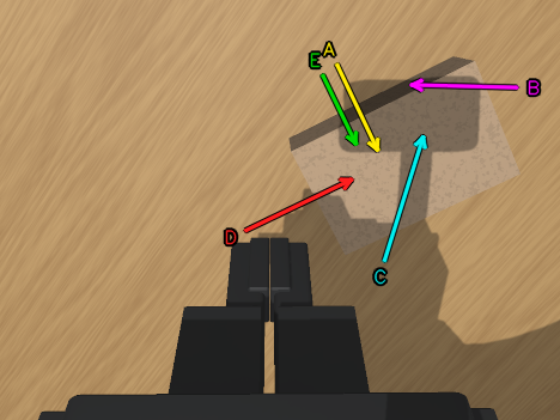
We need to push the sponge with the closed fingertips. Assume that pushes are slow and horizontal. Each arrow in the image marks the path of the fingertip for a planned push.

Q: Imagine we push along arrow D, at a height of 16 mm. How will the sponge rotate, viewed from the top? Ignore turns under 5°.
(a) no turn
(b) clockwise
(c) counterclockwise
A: a

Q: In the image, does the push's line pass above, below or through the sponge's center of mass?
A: Through it

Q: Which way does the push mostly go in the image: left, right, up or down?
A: right

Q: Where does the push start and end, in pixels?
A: From (245, 230) to (351, 179)
